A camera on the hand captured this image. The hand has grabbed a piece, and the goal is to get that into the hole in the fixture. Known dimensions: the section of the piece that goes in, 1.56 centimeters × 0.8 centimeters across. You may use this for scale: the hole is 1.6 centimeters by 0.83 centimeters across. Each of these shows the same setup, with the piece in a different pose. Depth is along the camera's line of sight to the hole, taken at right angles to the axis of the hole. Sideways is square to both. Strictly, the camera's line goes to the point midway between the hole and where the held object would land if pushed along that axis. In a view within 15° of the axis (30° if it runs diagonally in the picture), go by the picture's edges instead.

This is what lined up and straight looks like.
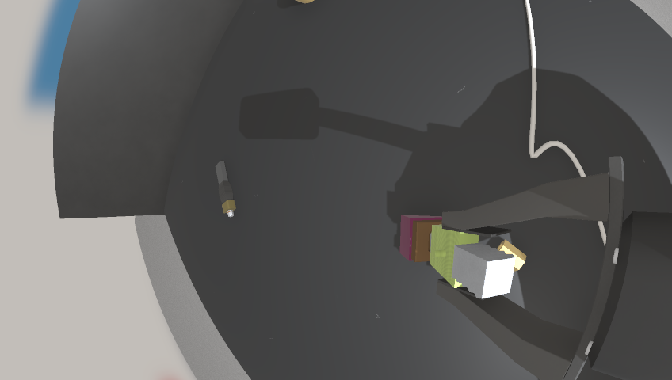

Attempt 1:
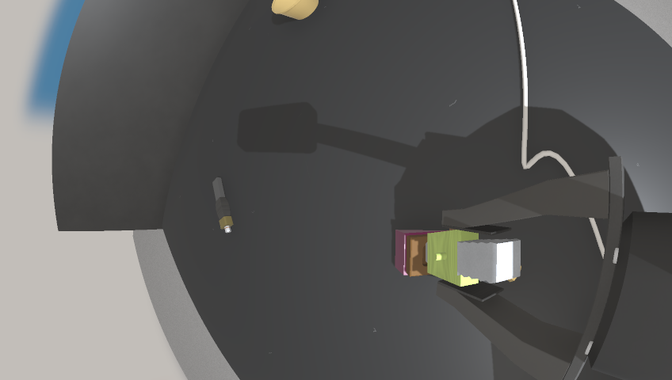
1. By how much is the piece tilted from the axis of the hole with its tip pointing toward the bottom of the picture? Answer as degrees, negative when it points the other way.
9
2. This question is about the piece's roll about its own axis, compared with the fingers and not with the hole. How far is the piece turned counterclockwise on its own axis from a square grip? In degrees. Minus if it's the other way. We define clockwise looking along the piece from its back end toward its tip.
-1
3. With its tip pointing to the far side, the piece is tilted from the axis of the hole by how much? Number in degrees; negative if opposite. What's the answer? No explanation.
-2
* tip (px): (430, 251)
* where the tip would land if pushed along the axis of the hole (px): (428, 251)
